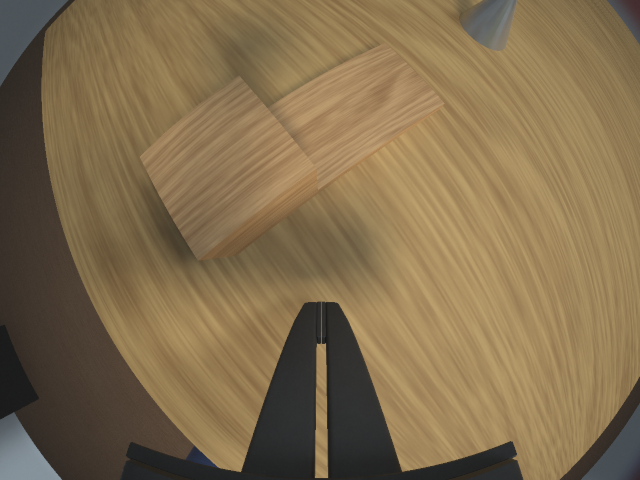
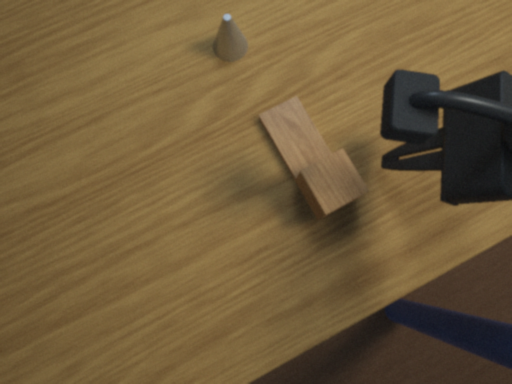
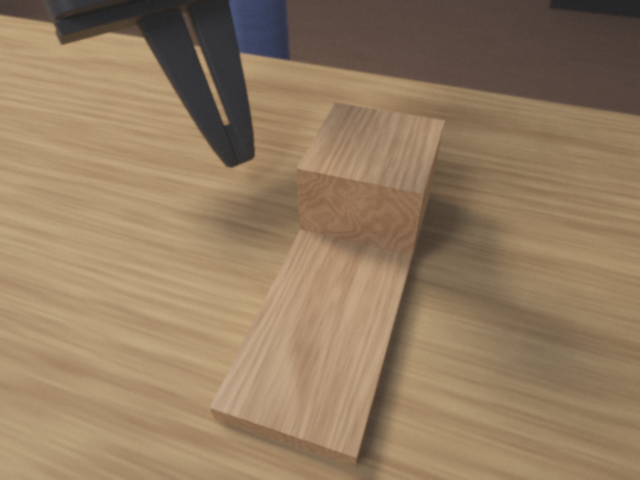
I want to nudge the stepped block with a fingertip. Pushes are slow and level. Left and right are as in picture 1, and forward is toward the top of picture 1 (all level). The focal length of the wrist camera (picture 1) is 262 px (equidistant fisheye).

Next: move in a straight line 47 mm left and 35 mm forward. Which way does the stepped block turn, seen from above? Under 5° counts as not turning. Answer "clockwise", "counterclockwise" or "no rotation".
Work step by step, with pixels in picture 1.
The push goes from (321, 305) to (227, 233).
In picture 1, it goes mostly left.
The center of mass is at (269, 153).
The push's line passes below the center of mass.
Pushing left, below the center of mass, turns it clockwise.
Answer: clockwise

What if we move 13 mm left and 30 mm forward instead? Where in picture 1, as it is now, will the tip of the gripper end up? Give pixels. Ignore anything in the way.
(293, 243)

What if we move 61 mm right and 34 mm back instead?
(431, 359)

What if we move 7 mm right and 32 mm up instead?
(339, 324)

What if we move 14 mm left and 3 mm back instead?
(291, 309)
